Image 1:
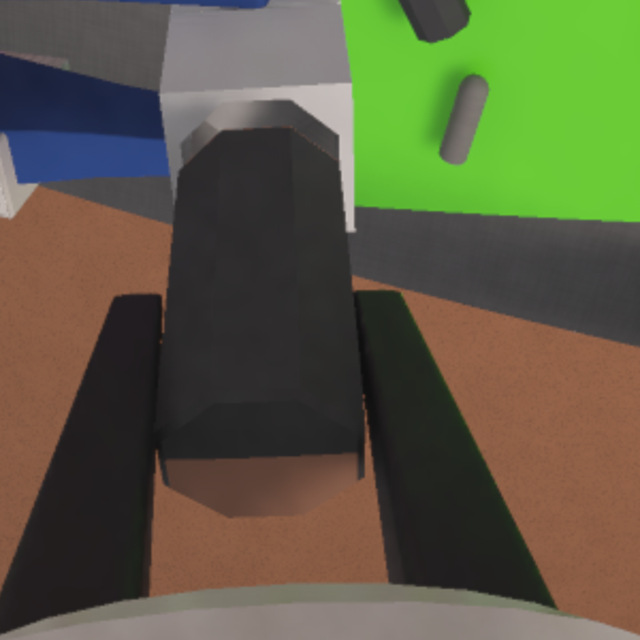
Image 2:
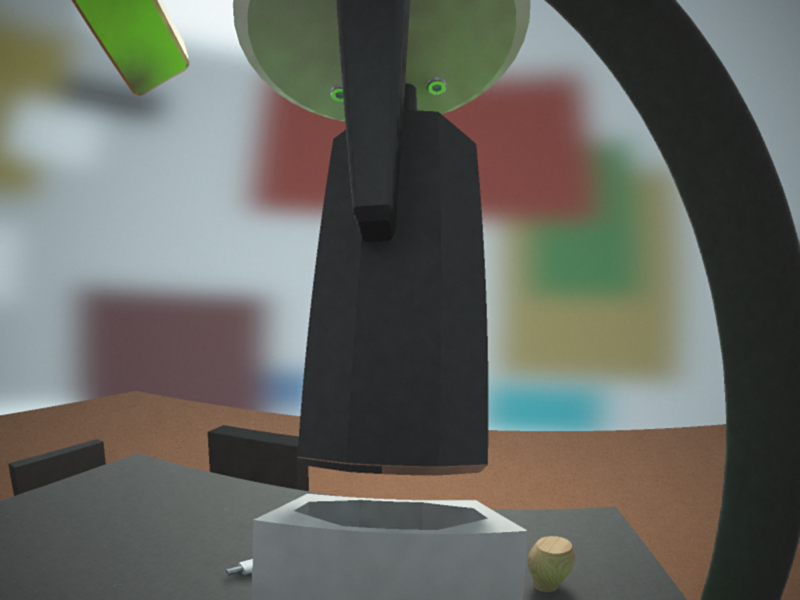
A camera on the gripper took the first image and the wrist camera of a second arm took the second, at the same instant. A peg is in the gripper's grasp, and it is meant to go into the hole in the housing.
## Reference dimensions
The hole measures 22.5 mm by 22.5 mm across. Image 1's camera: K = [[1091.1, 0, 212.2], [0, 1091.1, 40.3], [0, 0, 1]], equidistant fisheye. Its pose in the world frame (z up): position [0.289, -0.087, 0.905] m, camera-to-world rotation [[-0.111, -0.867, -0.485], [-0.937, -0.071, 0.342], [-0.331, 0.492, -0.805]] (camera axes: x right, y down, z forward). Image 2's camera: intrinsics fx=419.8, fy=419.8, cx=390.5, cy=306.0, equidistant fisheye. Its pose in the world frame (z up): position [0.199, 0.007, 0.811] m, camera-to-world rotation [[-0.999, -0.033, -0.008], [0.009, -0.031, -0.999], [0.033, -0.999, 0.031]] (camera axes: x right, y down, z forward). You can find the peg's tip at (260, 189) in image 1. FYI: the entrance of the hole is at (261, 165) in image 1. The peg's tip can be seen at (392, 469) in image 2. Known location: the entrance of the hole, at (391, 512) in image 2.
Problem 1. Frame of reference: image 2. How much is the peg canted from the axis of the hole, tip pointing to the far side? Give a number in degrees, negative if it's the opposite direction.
0

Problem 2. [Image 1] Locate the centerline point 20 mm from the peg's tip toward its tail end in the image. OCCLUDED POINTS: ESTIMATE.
(261, 287)

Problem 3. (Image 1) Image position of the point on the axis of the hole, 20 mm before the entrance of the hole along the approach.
(261, 258)

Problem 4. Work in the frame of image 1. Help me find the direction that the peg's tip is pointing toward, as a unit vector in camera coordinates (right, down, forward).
[0.03, -0.50, 0.86]

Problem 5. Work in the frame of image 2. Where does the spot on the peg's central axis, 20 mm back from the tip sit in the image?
(398, 317)

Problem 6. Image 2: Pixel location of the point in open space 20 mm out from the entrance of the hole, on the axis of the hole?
(397, 357)

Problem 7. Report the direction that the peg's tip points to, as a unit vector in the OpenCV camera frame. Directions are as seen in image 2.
[-0.04, 0.94, -0.33]

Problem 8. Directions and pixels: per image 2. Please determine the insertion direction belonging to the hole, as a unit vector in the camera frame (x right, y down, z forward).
[-0.04, 0.94, -0.33]

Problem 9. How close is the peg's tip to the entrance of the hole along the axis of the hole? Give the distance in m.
0.0055 m

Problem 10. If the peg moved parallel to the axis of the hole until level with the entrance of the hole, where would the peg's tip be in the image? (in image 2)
(390, 512)

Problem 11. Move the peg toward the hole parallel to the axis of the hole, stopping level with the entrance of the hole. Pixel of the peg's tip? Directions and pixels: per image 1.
(260, 165)
